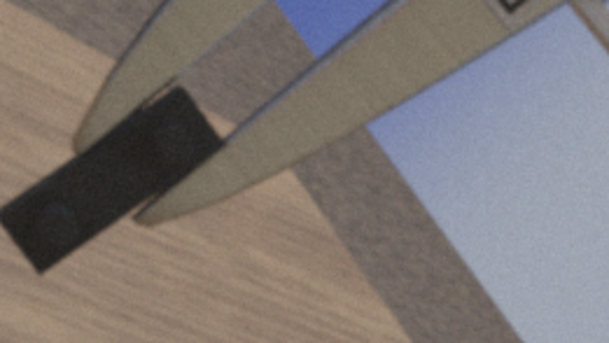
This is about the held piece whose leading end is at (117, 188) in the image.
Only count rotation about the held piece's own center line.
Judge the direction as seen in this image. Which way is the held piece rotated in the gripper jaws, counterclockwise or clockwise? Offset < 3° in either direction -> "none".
clockwise
